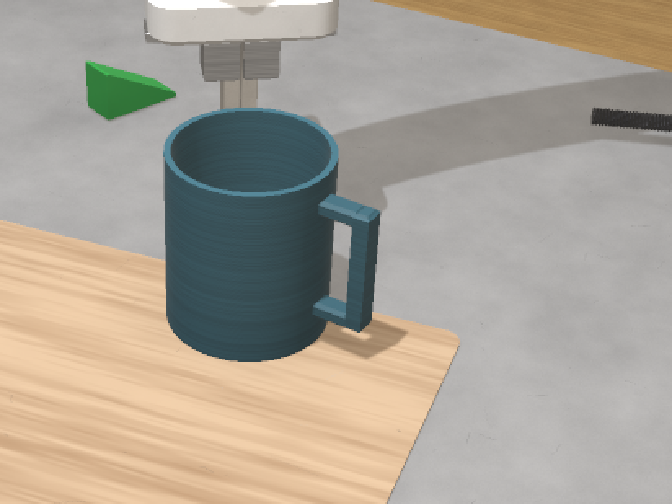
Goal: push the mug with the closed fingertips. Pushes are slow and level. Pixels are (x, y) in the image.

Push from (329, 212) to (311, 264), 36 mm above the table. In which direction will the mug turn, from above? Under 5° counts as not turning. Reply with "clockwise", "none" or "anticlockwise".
clockwise
